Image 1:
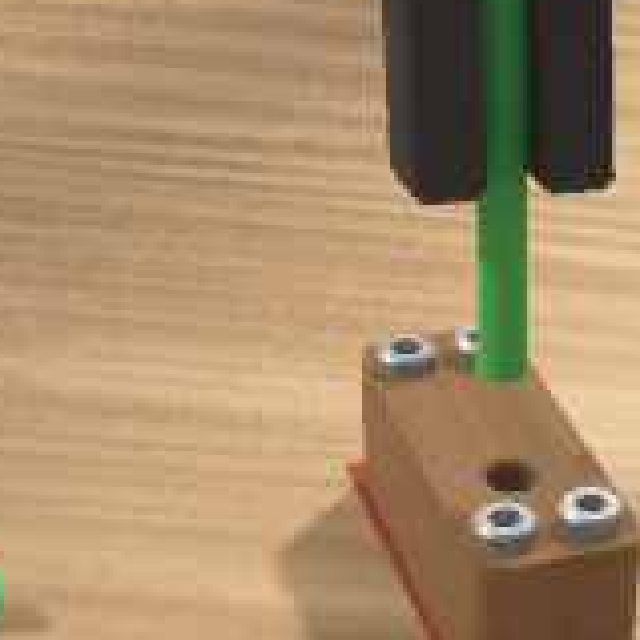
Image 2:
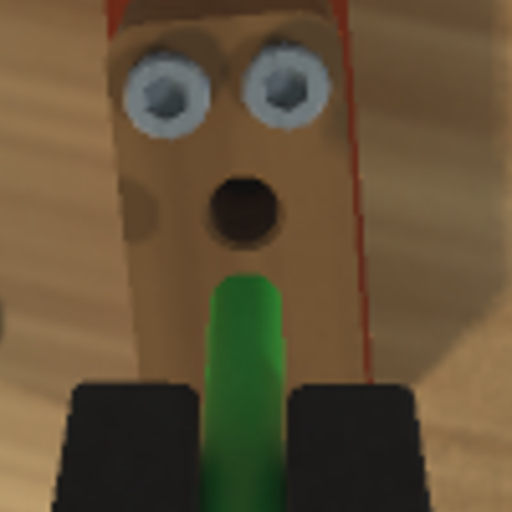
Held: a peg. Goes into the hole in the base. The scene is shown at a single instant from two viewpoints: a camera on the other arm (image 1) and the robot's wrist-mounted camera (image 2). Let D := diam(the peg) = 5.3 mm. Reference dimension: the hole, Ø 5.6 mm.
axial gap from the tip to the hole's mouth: 10.4 mm
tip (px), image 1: (502, 372)
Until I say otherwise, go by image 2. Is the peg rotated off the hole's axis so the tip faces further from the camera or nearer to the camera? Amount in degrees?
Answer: 6° nearer
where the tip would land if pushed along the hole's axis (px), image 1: (501, 455)
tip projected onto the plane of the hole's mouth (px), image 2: (246, 257)
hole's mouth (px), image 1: (511, 475)
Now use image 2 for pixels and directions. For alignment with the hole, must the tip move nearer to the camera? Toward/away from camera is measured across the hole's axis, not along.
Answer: yes
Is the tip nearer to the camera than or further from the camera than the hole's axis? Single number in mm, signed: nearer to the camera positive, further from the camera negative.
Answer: -3.9
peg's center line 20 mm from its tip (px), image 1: (502, 192)
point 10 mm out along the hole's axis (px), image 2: (243, 253)
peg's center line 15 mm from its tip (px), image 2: (244, 408)
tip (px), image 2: (246, 304)
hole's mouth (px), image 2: (243, 211)
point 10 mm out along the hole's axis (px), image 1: (513, 394)
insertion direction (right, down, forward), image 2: [0.03, -0.20, 0.98]
